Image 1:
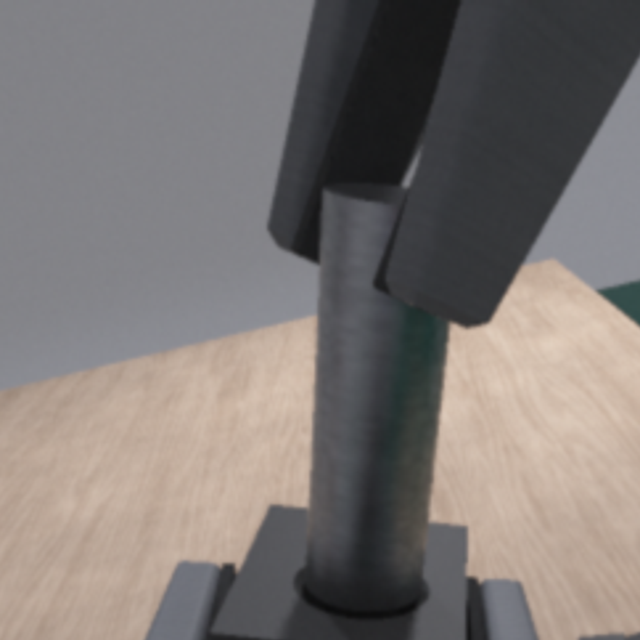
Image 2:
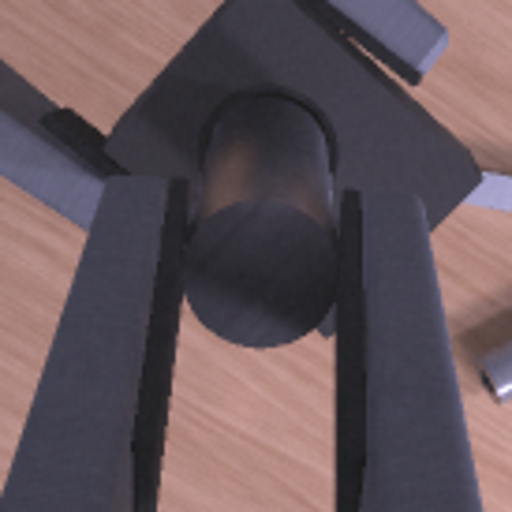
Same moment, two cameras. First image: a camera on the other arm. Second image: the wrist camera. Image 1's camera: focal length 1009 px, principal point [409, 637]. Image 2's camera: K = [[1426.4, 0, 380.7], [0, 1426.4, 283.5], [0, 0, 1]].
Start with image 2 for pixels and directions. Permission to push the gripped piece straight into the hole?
Yes. It's lined up and straight, so slide it straight in.
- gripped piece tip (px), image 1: [363, 582]
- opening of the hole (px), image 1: [361, 585]
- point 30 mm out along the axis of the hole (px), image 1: [378, 363]
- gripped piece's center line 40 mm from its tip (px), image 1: [387, 272]
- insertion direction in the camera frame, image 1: [-0.09, 0.86, 0.51]
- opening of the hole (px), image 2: [268, 153]
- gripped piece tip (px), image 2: [267, 156]
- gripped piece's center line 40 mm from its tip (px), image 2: [262, 250]
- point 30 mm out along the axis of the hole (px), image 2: [264, 219]
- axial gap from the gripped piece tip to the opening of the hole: 0.0 cm
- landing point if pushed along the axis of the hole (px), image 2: [268, 155]
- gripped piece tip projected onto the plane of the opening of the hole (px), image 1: [363, 585]
